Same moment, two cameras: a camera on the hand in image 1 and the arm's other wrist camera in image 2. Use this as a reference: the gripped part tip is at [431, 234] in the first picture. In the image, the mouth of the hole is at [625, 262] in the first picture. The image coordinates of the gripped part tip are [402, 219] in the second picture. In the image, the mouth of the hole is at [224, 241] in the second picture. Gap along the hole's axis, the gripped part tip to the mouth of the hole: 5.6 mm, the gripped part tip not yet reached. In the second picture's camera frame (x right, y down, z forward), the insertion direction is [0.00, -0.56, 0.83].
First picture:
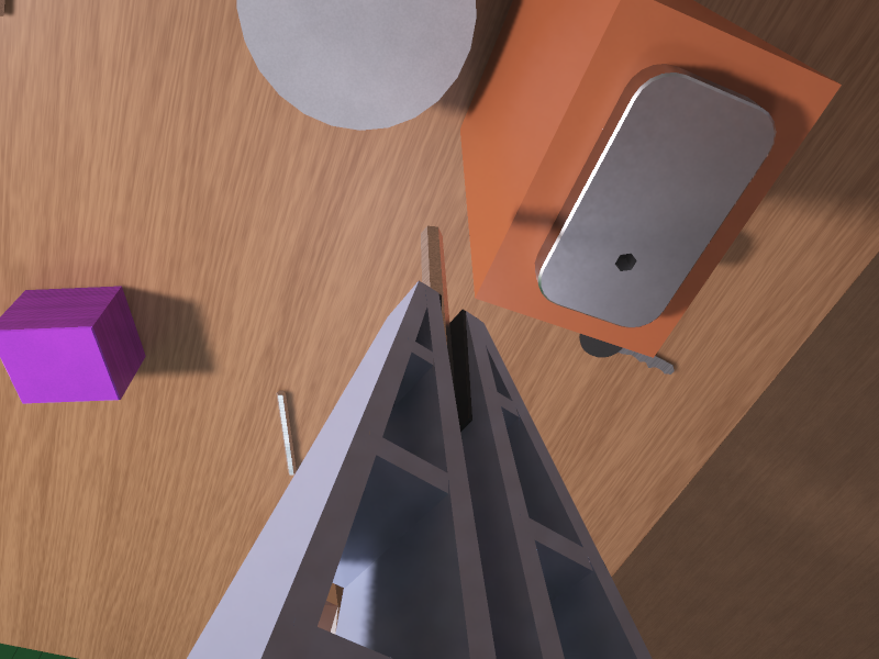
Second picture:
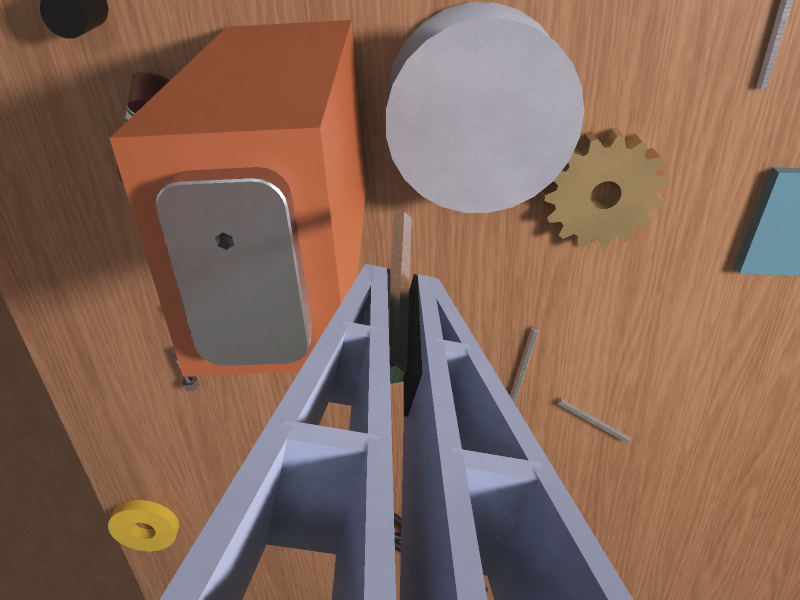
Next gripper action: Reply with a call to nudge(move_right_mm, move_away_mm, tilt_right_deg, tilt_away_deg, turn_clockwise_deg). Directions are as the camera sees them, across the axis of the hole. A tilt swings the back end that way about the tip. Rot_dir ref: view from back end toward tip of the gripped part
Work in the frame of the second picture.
nudge(-39.0, 20.1, 2, -1, -16)
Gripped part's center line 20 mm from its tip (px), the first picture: [434, 283]
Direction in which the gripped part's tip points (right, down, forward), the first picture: [-0.03, -0.57, 0.82]
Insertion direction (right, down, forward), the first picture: [0.00, -0.56, 0.83]
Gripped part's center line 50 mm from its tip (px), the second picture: [394, 357]
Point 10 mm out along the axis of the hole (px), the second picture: [215, 262]
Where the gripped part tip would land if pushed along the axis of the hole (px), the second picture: [401, 208]
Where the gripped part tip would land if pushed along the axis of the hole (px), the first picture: [431, 222]
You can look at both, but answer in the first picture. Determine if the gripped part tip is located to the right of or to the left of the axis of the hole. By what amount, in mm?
Left, 38.4 mm
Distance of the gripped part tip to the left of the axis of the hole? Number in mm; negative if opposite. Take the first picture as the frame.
38.4
